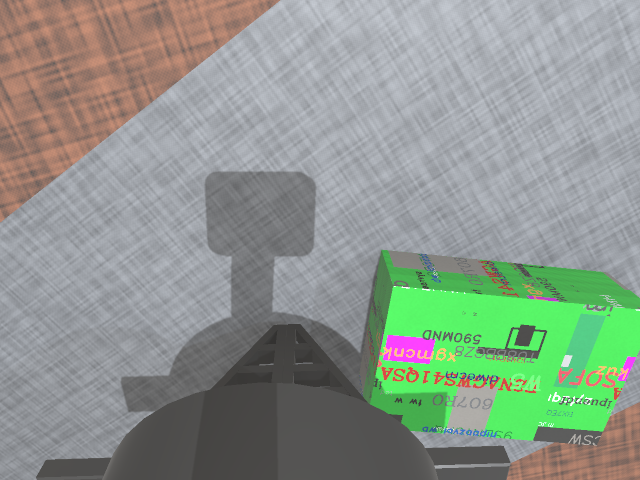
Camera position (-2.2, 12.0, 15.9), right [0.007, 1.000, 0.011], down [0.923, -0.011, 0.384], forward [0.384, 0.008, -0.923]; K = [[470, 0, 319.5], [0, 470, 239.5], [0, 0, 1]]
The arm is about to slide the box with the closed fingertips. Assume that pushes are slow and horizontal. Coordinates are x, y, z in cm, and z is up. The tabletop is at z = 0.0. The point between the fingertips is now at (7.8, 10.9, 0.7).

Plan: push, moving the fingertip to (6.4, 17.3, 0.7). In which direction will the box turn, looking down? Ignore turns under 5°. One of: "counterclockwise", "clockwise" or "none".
clockwise

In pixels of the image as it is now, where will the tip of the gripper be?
(461, 295)

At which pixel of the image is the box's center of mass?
(489, 347)
